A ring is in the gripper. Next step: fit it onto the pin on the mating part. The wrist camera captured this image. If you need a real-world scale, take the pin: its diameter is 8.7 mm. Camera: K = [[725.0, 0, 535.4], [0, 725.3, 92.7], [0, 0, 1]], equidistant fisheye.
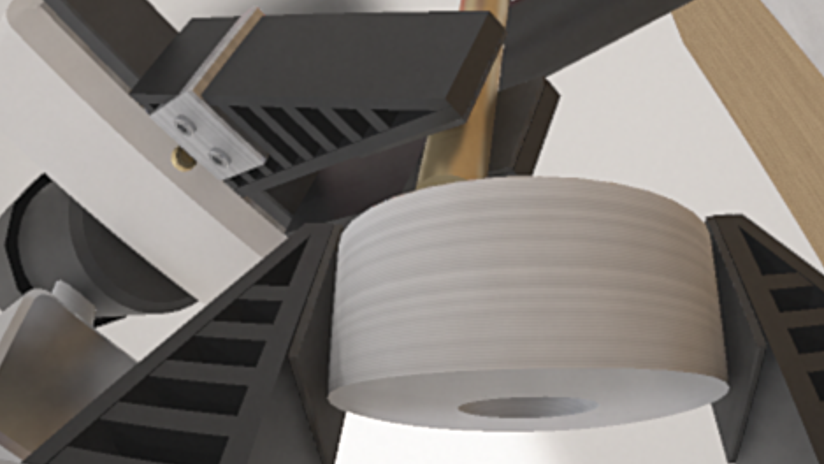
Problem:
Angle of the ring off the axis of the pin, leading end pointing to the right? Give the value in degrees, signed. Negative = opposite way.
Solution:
-6

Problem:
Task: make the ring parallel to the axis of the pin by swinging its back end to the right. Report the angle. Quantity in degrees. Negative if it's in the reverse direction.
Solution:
-6

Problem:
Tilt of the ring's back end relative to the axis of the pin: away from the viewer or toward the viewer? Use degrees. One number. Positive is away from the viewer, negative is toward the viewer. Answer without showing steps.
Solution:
20

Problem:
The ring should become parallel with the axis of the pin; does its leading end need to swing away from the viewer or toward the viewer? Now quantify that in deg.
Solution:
Away, 20°

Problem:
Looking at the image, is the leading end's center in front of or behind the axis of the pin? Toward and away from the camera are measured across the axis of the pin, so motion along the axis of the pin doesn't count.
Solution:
In front

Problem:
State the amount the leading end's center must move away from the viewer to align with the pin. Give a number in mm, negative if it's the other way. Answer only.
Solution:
2

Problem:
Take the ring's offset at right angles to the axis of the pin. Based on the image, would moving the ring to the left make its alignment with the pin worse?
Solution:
No

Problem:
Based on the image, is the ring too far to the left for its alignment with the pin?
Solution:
No

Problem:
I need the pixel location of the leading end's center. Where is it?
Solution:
(524, 258)

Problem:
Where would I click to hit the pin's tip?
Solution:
(449, 200)

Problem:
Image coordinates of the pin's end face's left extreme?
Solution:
(414, 196)

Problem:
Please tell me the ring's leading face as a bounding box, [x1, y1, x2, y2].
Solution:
[340, 174, 708, 310]

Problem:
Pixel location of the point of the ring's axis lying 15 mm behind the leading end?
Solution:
(528, 389)

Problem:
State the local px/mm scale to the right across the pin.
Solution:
8.1

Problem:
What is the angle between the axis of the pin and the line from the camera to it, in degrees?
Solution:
45°

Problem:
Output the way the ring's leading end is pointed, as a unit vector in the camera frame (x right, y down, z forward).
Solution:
[-0.03, -0.83, 0.56]

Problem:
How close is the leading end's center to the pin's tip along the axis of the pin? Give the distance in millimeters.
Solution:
10 mm

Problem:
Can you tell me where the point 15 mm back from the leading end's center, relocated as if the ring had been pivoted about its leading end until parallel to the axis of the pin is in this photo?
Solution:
(519, 370)
